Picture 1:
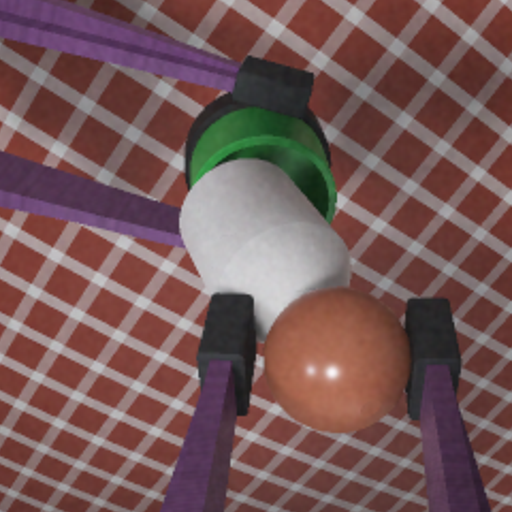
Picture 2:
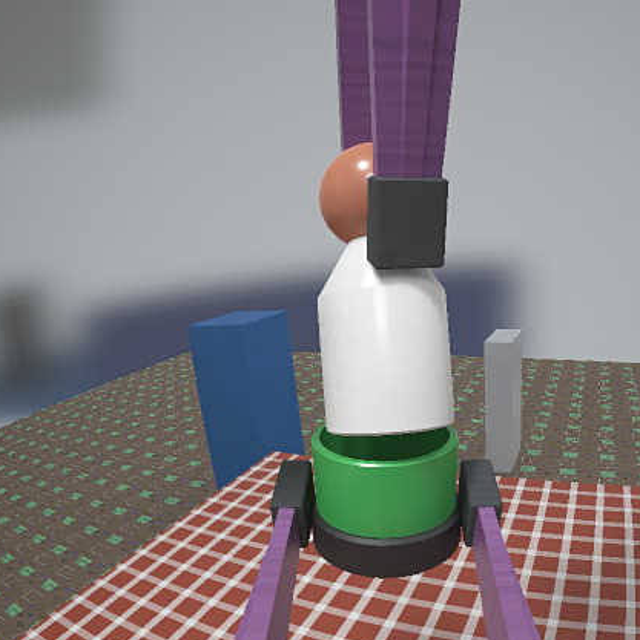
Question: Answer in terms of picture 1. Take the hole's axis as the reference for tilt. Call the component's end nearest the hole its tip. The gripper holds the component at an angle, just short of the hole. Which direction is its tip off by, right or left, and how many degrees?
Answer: Left, 15 degrees
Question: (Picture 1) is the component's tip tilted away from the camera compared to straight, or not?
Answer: no
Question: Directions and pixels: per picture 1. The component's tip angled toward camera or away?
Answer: toward
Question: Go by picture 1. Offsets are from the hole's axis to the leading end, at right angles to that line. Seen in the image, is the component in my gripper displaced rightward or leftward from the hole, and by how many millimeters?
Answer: Leftward, 5.4 mm
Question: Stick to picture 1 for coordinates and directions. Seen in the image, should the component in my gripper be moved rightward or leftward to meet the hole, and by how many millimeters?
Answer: Rightward, 5.4 mm
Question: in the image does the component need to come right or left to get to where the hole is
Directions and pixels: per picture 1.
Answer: right
